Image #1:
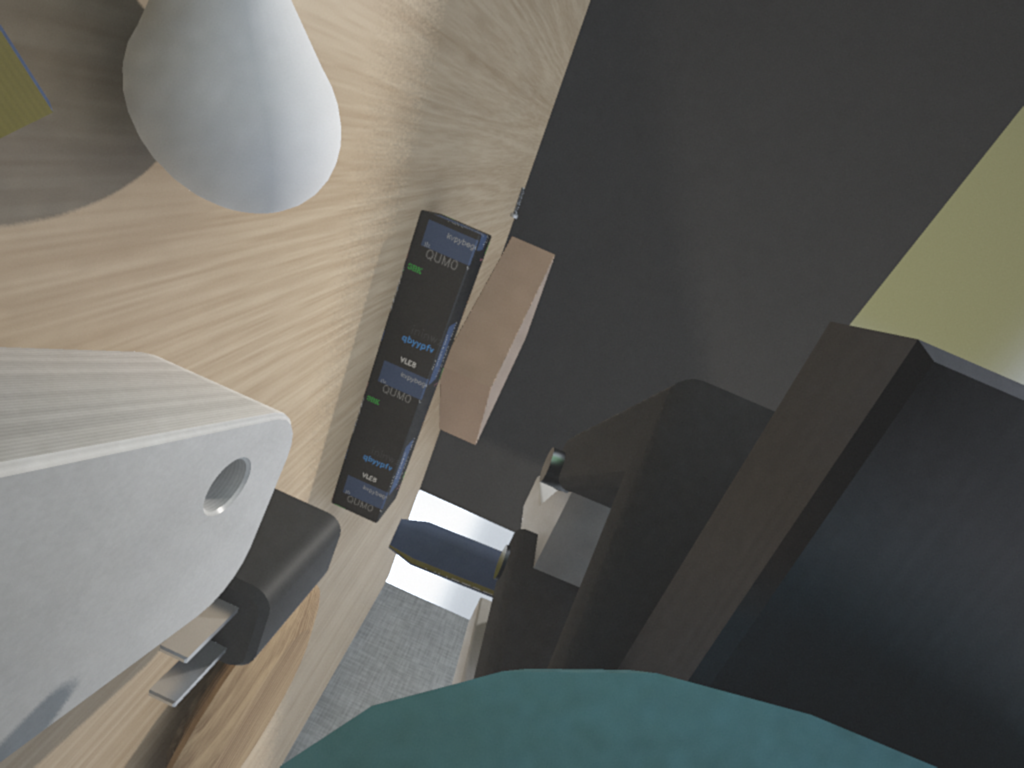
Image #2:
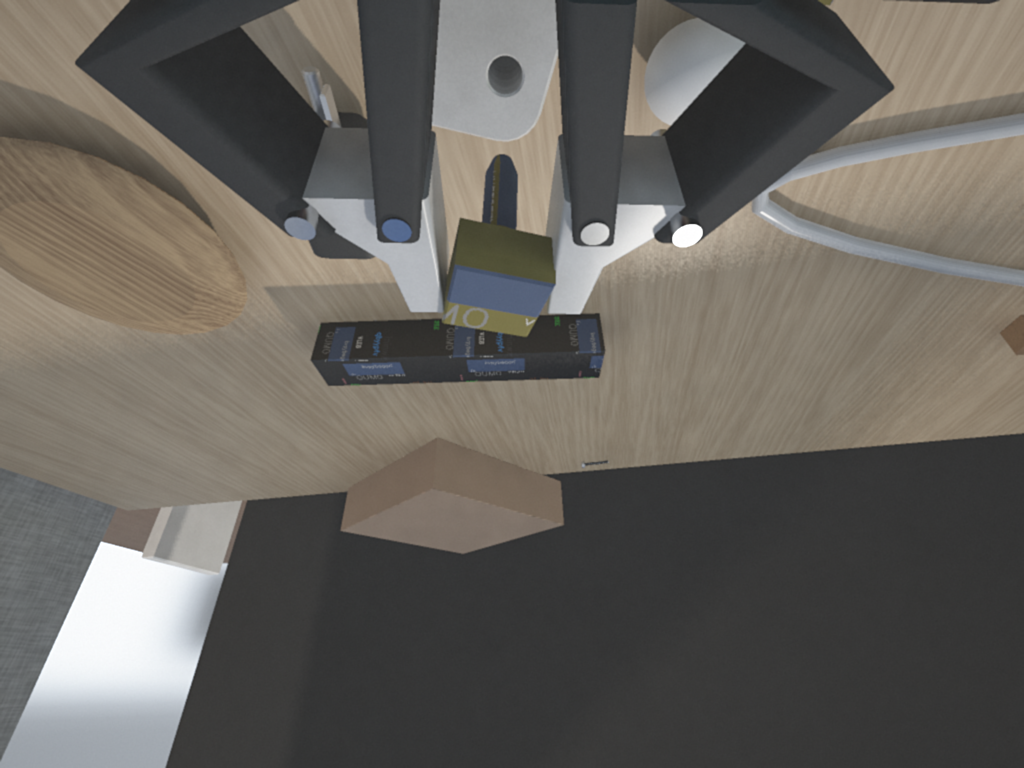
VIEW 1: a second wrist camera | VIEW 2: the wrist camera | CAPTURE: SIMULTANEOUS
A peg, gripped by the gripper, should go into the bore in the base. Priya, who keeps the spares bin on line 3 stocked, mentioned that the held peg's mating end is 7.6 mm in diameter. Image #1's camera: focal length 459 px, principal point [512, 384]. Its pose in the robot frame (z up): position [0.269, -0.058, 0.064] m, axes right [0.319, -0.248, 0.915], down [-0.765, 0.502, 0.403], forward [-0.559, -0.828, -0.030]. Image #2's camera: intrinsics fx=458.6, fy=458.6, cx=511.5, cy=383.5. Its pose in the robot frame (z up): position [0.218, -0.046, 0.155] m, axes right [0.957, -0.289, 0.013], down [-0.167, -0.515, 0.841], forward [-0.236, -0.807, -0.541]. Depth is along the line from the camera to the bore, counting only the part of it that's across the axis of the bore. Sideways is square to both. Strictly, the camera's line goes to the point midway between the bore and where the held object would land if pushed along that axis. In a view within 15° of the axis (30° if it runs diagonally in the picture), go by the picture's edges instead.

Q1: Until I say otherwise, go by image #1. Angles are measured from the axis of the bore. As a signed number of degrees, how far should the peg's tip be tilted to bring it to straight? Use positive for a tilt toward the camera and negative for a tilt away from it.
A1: -6°
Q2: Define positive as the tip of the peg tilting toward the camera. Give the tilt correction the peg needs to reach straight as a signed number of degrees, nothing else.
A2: -6
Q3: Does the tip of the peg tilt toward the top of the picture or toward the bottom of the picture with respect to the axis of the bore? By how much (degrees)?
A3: down, 3 degrees
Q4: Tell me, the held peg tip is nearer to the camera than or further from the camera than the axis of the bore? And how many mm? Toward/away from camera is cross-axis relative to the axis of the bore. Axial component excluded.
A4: further, 6.1 mm
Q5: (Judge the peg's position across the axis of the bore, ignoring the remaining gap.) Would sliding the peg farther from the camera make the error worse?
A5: Yes
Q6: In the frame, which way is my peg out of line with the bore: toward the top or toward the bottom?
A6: top
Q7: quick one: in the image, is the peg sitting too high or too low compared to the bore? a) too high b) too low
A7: a
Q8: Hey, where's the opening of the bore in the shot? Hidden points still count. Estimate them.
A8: [228, 486]
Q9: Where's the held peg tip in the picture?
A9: [394, 532]
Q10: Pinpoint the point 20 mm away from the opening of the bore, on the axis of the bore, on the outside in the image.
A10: [342, 538]
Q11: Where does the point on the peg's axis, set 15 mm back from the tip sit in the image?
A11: [474, 565]
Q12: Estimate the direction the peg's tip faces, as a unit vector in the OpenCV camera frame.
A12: [-0.91, -0.40, -0.09]
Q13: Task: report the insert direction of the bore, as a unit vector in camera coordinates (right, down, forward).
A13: [-0.91, -0.40, 0.03]
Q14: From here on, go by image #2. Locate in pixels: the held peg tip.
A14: [502, 163]
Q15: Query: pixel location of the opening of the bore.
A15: [505, 76]
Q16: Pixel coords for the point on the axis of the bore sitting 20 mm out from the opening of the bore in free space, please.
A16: [505, 118]
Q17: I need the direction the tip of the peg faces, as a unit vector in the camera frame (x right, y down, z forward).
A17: [0.03, -0.90, 0.44]
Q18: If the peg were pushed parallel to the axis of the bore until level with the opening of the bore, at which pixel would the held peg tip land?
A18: [502, 106]
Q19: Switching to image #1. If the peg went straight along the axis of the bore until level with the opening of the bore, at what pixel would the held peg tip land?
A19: [258, 470]
